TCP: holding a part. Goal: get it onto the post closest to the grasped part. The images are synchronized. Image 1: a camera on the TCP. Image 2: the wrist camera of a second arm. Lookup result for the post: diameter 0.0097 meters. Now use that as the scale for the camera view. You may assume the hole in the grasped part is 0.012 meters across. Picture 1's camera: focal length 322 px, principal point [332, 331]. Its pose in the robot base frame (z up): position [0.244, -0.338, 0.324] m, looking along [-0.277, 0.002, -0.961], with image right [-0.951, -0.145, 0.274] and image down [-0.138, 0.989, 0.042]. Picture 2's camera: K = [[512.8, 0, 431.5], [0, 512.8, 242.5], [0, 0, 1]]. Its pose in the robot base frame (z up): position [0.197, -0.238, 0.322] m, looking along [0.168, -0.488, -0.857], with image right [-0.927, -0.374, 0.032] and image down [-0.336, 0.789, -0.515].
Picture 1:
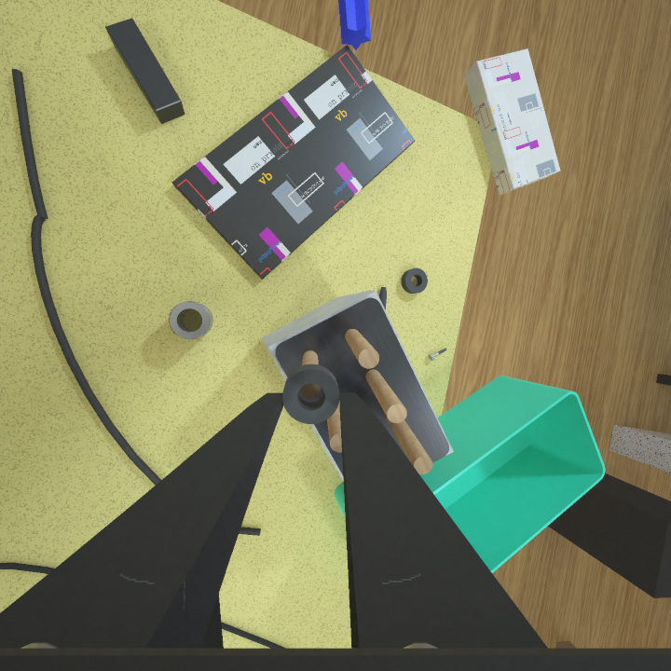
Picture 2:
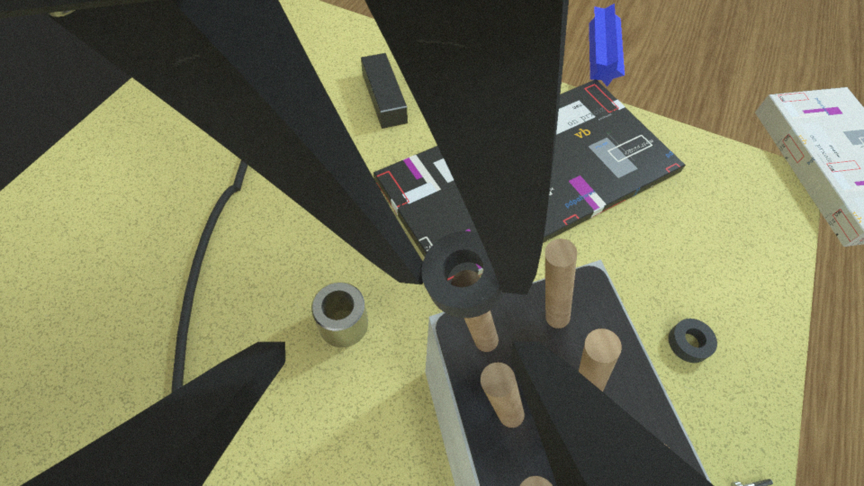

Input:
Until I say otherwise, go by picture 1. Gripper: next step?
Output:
It's lined up and straight, so slide it straight on.
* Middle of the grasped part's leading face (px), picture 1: [311, 389]
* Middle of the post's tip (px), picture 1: [310, 388]
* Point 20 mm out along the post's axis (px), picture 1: [309, 405]
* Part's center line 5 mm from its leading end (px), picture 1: [311, 393]
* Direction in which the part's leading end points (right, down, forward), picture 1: [-0.07, -0.16, 0.99]
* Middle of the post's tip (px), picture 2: [466, 284]
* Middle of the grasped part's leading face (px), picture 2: [467, 280]
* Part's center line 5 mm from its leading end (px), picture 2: [464, 273]
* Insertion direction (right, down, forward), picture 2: [0.20, 0.45, 0.87]
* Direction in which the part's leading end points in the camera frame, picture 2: [0.20, 0.45, 0.87]
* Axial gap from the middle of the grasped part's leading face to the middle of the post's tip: 2.6 mm
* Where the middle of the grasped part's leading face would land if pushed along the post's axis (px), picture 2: [468, 283]
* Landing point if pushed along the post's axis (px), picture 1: [311, 388]
